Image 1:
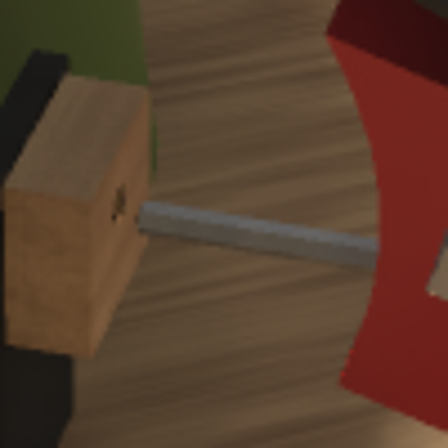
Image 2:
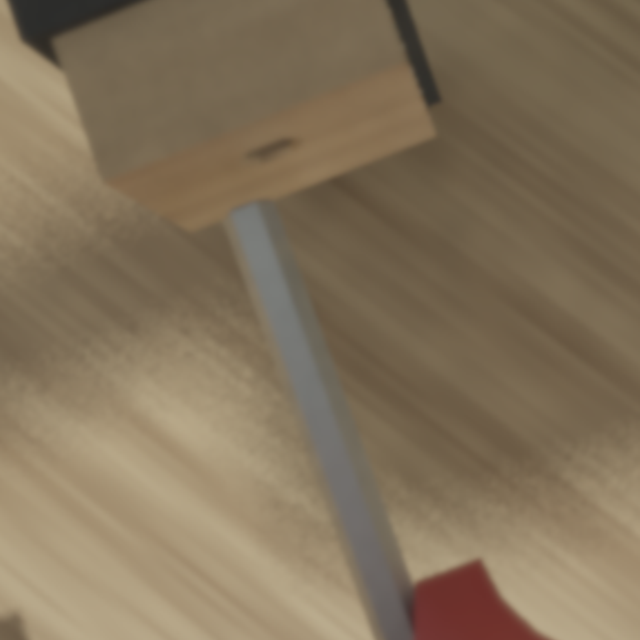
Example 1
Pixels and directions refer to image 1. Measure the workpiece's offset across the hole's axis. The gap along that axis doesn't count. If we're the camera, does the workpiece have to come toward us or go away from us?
away from us

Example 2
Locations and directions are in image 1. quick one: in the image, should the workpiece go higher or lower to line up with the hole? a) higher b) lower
a

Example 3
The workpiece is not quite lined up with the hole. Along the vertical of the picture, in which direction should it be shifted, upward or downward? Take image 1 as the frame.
Upward
